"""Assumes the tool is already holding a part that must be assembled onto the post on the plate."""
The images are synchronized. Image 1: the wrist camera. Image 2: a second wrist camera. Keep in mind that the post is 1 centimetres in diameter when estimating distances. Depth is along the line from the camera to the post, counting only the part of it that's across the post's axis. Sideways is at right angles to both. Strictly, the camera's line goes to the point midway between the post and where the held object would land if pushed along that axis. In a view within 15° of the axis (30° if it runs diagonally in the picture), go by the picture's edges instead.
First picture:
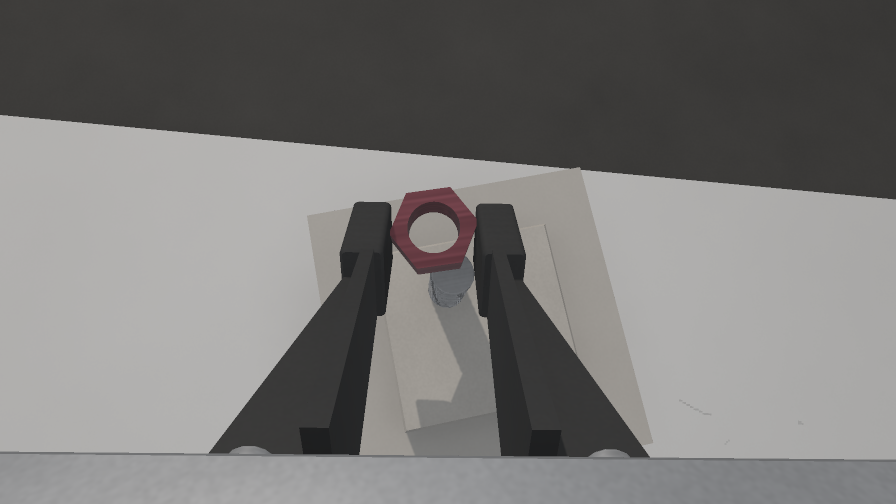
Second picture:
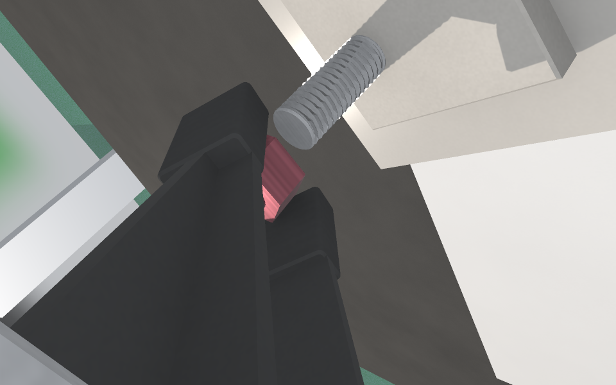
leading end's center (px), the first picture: (433, 236)
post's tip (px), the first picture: (452, 273)
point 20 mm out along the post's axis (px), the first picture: (460, 254)
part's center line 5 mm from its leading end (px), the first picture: (433, 231)
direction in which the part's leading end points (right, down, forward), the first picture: [-0.01, 0.19, 0.98]
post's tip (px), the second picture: (292, 130)
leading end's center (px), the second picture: (269, 159)
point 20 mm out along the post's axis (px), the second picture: (220, 204)
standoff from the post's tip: 3.4 mm
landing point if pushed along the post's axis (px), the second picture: (279, 148)
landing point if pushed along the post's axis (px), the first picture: (433, 239)
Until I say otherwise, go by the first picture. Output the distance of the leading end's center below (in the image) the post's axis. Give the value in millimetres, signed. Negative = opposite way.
-7.6
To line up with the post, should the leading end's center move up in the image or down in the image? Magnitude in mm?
7.6 mm down
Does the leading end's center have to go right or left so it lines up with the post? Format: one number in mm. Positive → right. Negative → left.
4.4
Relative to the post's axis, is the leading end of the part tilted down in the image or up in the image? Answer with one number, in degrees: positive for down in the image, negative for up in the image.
-1
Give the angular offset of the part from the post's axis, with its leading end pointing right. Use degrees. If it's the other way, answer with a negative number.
2
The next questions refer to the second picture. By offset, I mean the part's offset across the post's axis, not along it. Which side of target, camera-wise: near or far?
Far.
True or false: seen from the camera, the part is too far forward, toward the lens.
False
